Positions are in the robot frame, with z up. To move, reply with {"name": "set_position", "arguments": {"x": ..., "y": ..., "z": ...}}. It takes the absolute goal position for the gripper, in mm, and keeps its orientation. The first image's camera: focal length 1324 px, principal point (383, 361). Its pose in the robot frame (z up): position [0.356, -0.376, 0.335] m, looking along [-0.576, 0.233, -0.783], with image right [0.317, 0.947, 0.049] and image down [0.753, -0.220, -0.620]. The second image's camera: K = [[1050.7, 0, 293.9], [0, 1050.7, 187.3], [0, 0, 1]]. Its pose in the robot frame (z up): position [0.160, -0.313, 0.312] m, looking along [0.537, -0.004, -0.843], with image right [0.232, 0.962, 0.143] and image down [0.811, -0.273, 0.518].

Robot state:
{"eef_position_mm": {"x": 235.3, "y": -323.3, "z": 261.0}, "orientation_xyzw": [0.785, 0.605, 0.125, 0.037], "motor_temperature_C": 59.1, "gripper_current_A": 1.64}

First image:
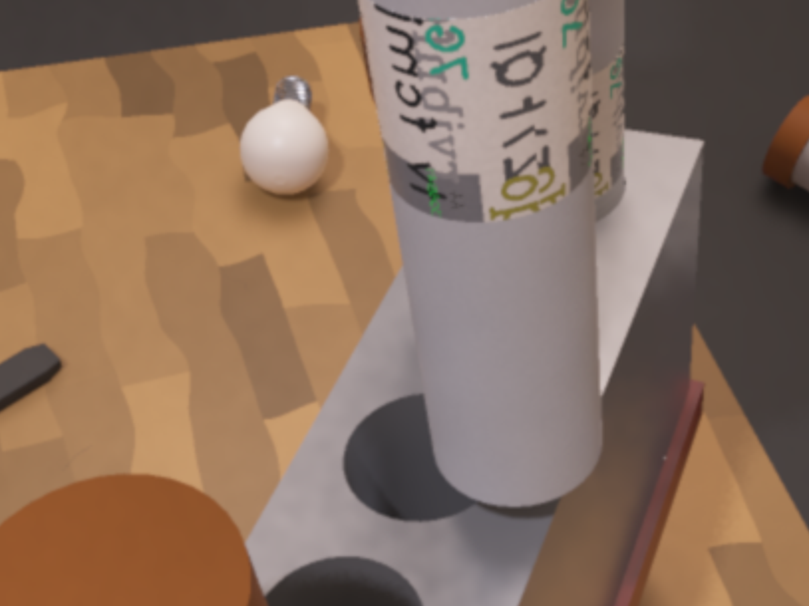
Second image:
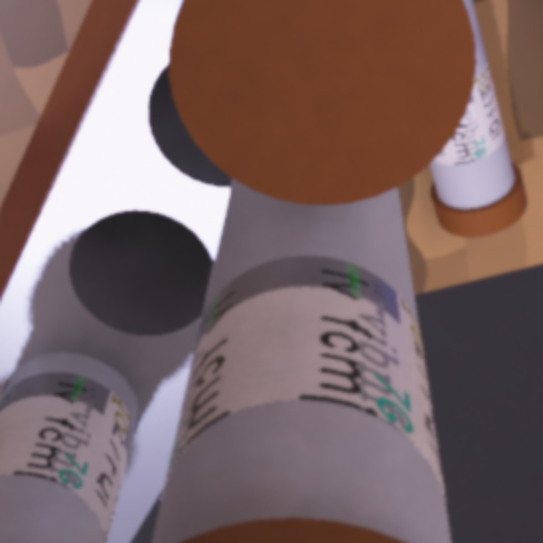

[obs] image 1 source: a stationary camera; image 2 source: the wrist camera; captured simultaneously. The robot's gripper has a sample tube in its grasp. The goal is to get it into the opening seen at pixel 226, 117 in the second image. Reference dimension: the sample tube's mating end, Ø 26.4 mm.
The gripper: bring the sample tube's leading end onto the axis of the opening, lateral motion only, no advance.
{"name": "set_position", "arguments": {"x": 225.2, "y": -336.1, "z": 257.8}}
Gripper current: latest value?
1.64 A
